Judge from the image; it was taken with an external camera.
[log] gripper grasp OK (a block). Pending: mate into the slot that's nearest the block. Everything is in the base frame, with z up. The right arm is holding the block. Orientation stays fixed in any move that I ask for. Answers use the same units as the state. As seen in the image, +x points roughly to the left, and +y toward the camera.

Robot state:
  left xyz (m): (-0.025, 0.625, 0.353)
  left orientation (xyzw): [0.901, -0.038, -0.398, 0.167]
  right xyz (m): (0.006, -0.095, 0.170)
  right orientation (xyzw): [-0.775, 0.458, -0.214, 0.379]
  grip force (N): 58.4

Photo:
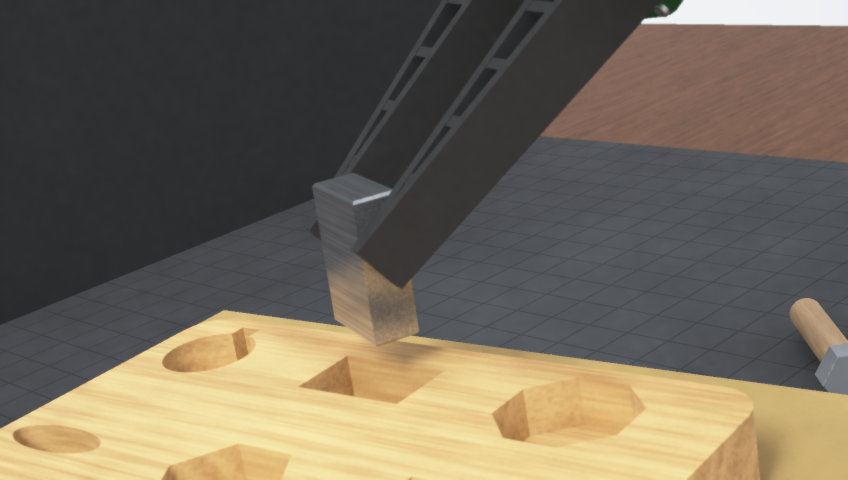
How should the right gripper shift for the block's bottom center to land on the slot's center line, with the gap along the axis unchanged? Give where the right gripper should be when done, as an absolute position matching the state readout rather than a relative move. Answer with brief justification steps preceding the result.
Now at (0.006, -0.095, 0.170)
Move by (0.003, 0.009, 0.000)
x: 0.006 + 0.003 = 0.009
y: -0.095 + 0.009 = -0.086
z: 0.170 + 0.000 = 0.170
Final answer: (0.009, -0.086, 0.170)

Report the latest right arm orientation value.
[-0.775, 0.458, -0.214, 0.379]
